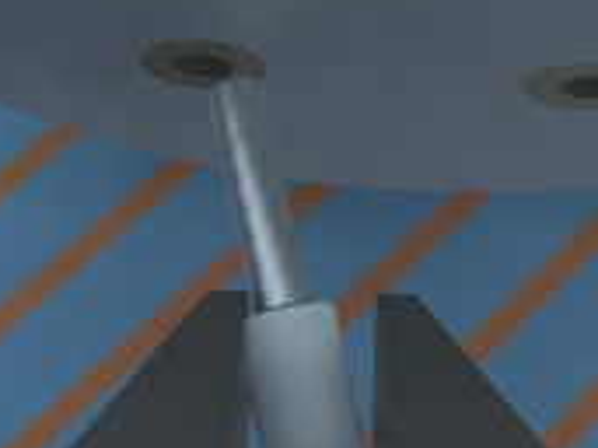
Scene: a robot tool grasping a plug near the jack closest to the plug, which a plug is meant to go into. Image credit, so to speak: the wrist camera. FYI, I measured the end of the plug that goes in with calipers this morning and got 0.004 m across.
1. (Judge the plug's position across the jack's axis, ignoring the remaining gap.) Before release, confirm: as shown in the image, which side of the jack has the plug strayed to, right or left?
Right
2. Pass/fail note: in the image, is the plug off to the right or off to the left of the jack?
Off to the right
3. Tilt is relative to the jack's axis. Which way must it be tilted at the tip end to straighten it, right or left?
right
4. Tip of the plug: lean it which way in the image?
Right
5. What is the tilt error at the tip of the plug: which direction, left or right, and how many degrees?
Left, 16°
